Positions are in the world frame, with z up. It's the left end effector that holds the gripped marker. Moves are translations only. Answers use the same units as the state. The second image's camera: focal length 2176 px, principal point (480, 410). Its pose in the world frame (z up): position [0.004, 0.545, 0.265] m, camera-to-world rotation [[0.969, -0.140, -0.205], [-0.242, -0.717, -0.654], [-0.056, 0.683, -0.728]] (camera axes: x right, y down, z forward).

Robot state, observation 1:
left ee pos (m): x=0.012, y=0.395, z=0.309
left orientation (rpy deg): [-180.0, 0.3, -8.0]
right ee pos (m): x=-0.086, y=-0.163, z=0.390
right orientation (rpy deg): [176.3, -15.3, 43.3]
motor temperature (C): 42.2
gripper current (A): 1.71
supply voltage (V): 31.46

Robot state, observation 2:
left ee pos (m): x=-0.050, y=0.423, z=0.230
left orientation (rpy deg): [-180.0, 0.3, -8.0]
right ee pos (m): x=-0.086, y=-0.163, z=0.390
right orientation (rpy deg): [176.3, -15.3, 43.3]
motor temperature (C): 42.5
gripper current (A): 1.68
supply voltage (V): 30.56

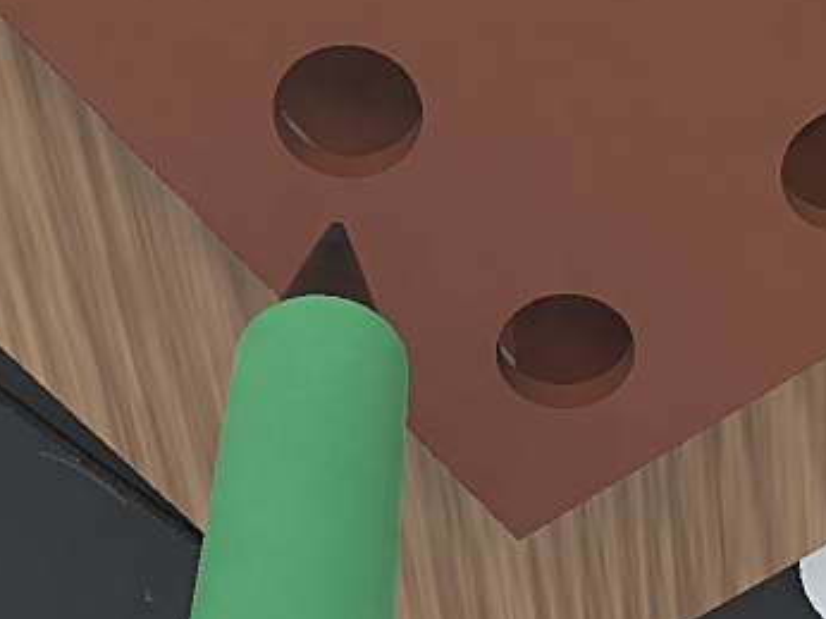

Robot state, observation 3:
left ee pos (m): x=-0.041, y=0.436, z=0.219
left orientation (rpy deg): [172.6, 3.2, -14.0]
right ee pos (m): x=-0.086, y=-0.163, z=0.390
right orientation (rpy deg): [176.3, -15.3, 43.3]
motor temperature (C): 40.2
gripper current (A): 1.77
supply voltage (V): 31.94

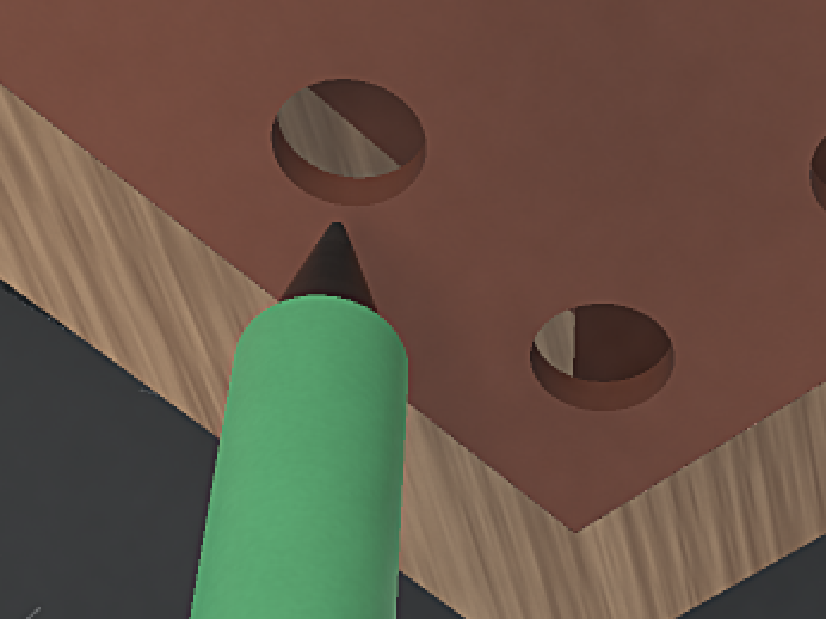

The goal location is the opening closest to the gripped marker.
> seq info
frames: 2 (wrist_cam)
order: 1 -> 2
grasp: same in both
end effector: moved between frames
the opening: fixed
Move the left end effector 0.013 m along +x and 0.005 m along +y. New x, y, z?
x=-0.028, y=0.441, z=0.219
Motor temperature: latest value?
40.2 C
